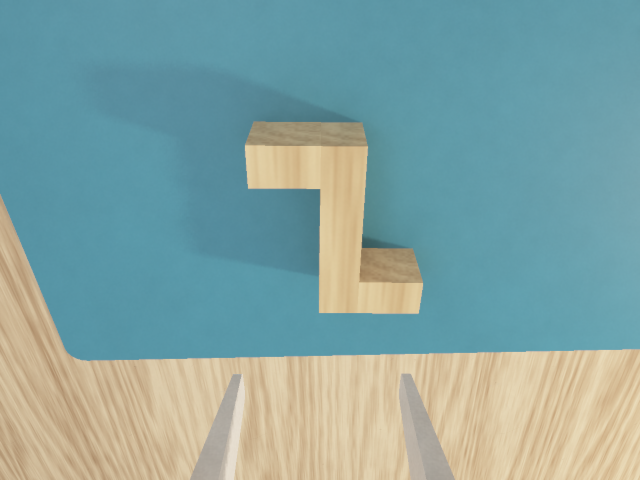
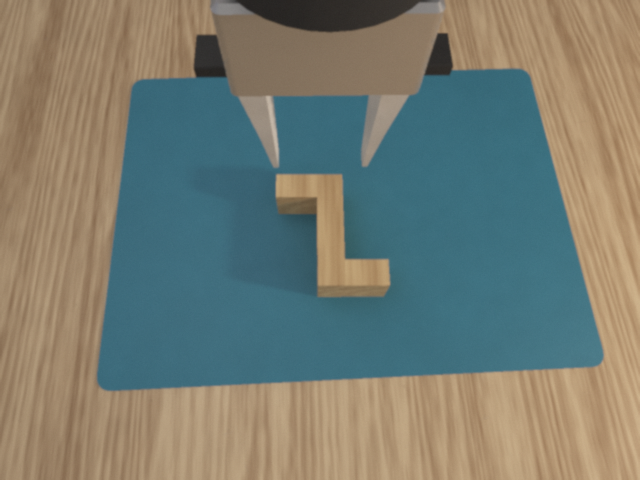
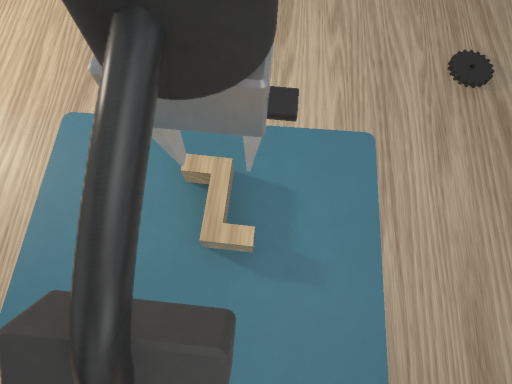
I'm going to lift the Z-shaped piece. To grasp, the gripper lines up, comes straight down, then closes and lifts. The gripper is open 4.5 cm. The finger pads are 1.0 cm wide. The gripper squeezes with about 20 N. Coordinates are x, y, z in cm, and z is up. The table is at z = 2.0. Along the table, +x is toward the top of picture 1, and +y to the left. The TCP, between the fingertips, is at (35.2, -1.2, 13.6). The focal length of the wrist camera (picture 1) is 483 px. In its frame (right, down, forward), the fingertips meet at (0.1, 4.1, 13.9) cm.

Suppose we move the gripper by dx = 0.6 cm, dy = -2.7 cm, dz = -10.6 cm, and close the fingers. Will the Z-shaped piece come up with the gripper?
No.

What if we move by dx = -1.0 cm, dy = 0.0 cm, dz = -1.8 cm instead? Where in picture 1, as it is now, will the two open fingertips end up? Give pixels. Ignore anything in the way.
(252, 360) and (388, 360)

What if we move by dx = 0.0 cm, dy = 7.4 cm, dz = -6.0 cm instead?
(77, 265) and (191, 265)

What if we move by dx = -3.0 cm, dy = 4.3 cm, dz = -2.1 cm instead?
(139, 396) and (265, 396)

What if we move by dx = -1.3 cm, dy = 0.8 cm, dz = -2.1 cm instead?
(232, 363) and (364, 362)

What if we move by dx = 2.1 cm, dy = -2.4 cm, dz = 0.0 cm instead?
(329, 328) and (498, 328)

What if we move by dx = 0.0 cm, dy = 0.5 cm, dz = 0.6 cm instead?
(222, 399) and (384, 399)

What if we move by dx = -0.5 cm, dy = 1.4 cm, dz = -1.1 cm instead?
(206, 366) and (350, 366)
